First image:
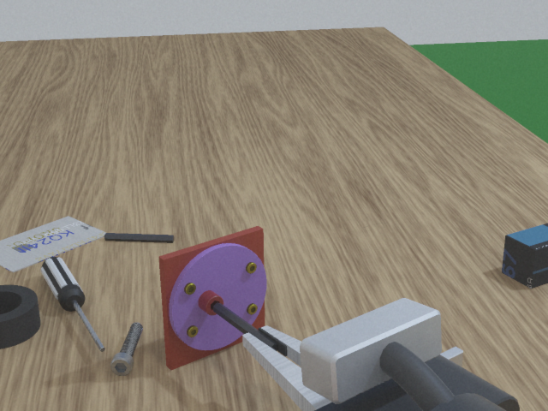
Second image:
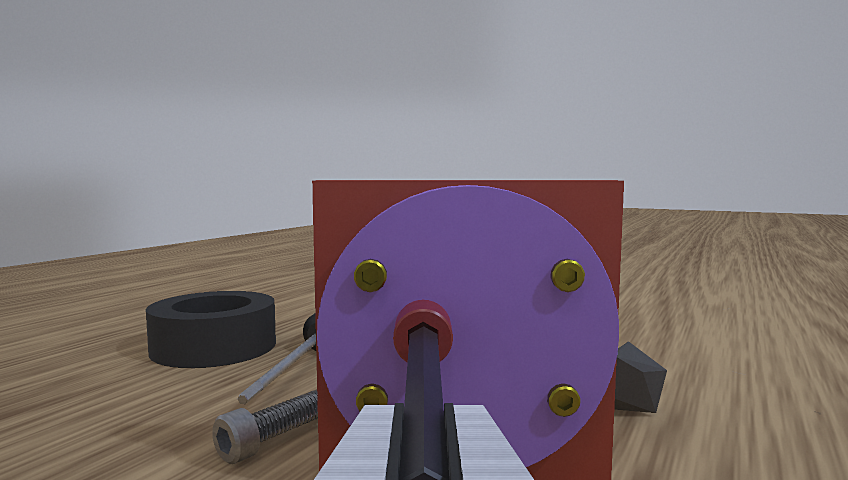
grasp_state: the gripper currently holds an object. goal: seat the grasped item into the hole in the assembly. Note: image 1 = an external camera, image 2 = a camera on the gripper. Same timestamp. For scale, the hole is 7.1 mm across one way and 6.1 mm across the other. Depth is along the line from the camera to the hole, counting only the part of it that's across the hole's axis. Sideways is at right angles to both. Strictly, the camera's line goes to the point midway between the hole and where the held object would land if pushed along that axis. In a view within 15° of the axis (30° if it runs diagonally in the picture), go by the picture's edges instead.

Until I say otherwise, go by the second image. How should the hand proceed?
It's lined up and straight, so push it straight in.
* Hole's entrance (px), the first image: (215, 306)
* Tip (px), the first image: (216, 307)
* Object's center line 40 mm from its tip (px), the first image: (258, 337)
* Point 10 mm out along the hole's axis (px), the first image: (225, 313)
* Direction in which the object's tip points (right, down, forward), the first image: [-0.60, -0.31, 0.74]
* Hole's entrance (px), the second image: (423, 338)
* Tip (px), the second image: (423, 341)
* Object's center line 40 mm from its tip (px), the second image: (423, 436)
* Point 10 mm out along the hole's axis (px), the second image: (423, 354)
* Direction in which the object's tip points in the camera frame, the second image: [0.00, -0.14, 0.99]
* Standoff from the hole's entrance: 2 mm
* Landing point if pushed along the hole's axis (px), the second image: (423, 338)
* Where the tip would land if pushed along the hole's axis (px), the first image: (215, 305)
